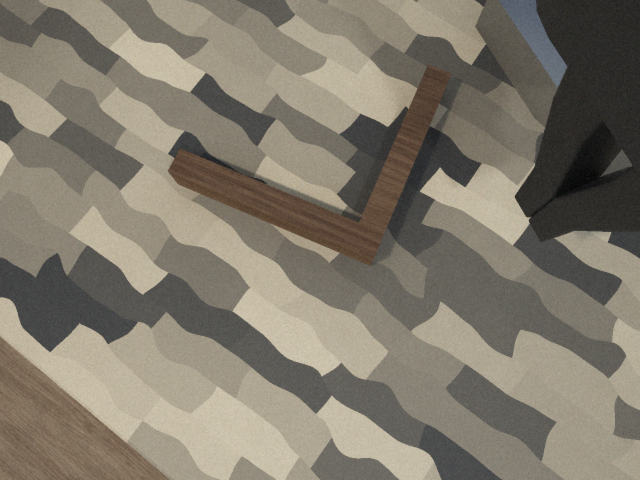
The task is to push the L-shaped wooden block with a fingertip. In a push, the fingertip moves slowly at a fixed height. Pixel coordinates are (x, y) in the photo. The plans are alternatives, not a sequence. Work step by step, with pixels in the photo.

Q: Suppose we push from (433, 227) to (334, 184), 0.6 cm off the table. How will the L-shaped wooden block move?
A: Center of mass: (335, 181)
The line of the push goes through the center of mass.
That leaves almost no lever to turn it.
Answer: It slides along with almost no turn.

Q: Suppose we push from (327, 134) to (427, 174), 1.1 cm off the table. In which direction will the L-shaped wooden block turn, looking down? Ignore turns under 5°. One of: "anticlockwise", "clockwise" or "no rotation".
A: Center of mass: (335, 181)
Looking along the push, its line passes 2.4 cm left of the center of mass.
Pushing on the left turns it clockwise.
Answer: clockwise

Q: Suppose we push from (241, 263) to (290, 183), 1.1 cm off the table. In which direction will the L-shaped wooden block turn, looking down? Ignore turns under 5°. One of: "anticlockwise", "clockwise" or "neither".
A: Center of mass: (335, 181)
Looking along the push, its line passes 2.2 cm left of the center of mass.
Pushing on the left turns it clockwise.
Answer: clockwise

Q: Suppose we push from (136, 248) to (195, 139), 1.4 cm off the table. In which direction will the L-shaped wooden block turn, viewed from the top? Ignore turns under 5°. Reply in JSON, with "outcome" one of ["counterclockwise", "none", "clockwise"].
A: Center of mass: (335, 181)
Looking along the push, its line passes 8.2 cm left of the center of mass.
Pushing on the left turns it clockwise.
Answer: {"outcome": "clockwise"}

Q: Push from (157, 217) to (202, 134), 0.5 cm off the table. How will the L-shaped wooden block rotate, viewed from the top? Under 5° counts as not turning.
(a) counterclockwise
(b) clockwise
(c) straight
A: Center of mass: (335, 181)
Looking along the push, its line passes 8.4 cm left of the center of mass.
Pushing on the left turns it clockwise.
Answer: b
